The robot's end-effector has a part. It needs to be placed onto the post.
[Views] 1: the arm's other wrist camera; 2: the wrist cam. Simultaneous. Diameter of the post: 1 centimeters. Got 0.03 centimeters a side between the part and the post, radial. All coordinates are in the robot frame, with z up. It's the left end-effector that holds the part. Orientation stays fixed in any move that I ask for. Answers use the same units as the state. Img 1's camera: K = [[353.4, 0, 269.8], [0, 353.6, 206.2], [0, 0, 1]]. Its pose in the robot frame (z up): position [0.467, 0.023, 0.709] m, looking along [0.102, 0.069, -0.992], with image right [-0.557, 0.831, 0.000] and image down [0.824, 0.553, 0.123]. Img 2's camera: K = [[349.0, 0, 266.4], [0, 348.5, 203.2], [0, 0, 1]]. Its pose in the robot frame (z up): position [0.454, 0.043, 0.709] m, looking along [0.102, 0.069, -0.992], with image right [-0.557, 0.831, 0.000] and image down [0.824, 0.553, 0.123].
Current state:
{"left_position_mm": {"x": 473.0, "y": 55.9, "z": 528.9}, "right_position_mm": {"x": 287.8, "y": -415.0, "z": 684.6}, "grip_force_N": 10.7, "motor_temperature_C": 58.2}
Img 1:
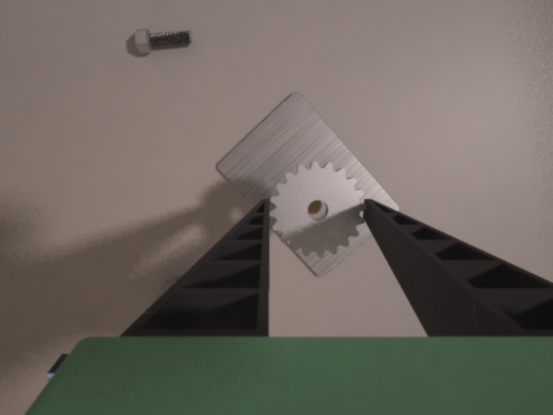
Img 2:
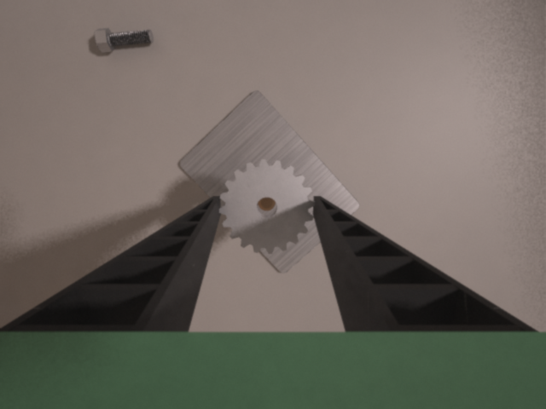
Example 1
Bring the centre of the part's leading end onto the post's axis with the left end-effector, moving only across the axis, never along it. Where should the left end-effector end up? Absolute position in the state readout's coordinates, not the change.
{"x": 472.9, "y": 55.7, "z": 528.9}
